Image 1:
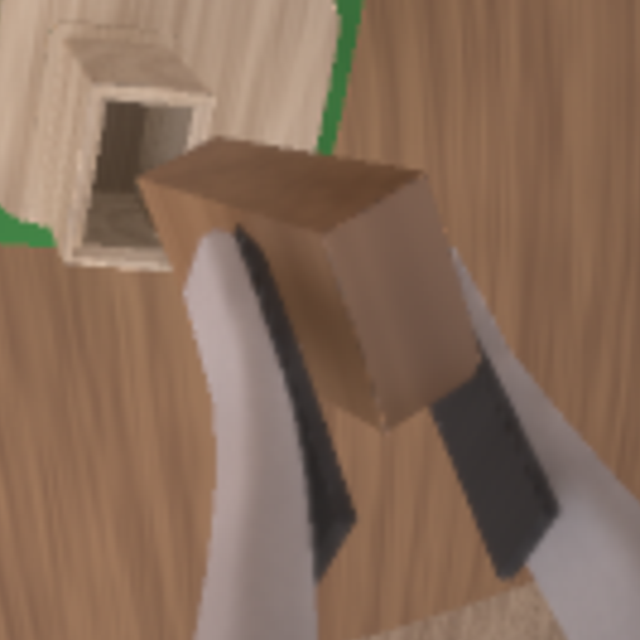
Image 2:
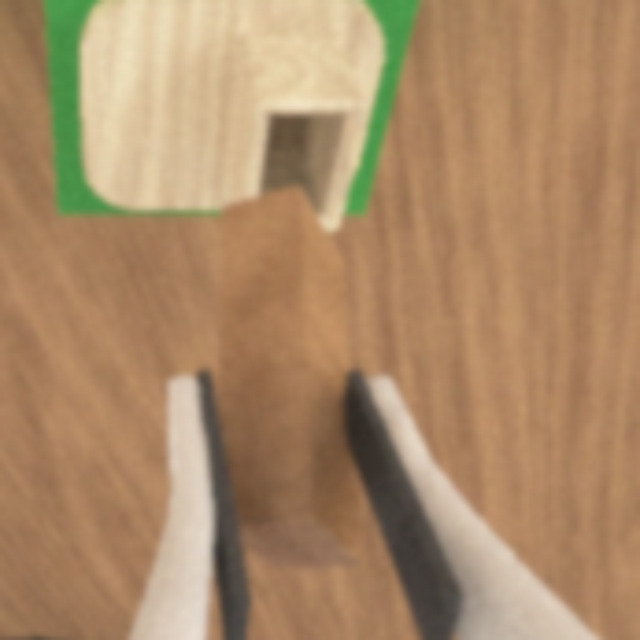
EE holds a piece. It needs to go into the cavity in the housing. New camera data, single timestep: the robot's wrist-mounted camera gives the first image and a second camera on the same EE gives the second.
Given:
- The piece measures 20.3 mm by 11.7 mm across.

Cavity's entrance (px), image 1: [139, 180]
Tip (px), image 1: [204, 230]
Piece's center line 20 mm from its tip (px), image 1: [275, 256]
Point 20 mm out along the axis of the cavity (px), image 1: [175, 240]
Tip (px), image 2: [284, 232]
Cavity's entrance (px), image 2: [299, 171]
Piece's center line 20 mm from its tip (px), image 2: [287, 348]
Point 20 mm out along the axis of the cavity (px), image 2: [321, 249]
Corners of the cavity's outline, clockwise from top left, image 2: [270, 117], [348, 117], [326, 220], [255, 220]
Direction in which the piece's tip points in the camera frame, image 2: [0.09, -0.84, 0.53]
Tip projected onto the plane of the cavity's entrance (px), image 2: [270, 171]
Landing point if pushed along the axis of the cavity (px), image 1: [173, 183]
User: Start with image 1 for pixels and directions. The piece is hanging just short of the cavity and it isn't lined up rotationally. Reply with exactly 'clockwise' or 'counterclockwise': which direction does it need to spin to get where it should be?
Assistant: clockwise
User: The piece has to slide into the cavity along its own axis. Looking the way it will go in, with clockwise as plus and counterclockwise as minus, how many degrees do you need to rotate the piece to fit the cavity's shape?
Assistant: +29.2°
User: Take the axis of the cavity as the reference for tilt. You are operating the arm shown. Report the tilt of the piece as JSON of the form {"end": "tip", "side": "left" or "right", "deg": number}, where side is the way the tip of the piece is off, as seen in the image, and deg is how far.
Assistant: {"end": "tip", "side": "left", "deg": 6.3}
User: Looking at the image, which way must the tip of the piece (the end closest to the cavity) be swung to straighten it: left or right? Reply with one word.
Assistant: right
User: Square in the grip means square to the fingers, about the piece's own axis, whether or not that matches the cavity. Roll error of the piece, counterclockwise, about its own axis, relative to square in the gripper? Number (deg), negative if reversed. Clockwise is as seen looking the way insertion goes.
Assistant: 29.9
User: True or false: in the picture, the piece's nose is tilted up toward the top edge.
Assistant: False
